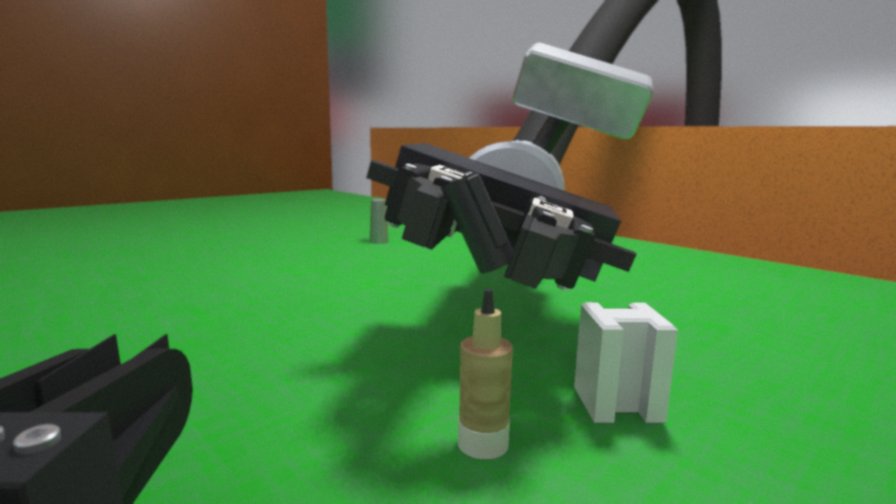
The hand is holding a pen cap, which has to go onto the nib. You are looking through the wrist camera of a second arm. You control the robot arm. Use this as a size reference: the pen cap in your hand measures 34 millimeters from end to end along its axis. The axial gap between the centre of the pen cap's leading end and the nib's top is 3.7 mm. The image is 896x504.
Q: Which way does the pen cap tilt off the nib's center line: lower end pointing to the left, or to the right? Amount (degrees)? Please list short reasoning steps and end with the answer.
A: Lower end at (497,265)
30 mm back along its center line: (462,188)
If it were straight, that would be at (501,180)
The difference has a component of 38.2 px to the left
At about 2.88 px/mm, that's 38.2 / 2.88 = 13.3 mm
Its back end leans asin(13.3 / 30) = 26° that way, so its lower end points to the right
So: right, 26°

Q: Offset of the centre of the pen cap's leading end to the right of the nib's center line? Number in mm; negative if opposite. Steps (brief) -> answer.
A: Lower end at (497,265), nib at (488,290)
Gap along the axis ≈ 3.7 mm
Pushed straight on, it lands at (497,275)
Its miss has a component of 8.2 px to the right
Scale that way ≈ 2.94 px/mm
Offset = 8.2 / 2.94 = 2.8 mm
So: 2.8

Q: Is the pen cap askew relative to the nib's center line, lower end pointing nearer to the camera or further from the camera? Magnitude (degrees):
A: nearer, 4°

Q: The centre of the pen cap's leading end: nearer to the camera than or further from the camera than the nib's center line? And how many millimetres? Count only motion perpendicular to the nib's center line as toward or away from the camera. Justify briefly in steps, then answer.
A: Lower end at (497,265), nib at (488,290)
Gap along the axis ≈ 3.7 mm
Pushed straight on, it lands at (497,275)
Its miss has a component of 15.5 px further from the camera
Scale that way ≈ 0.82 px/mm
Offset = 15.5 / 0.82 = 18.9 mm
So: further, 18.9 mm

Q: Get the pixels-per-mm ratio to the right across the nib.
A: 3.1

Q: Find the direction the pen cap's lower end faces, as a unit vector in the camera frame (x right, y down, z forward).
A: [0.42, 0.90, 0.10]

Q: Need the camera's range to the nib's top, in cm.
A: 16.4 cm
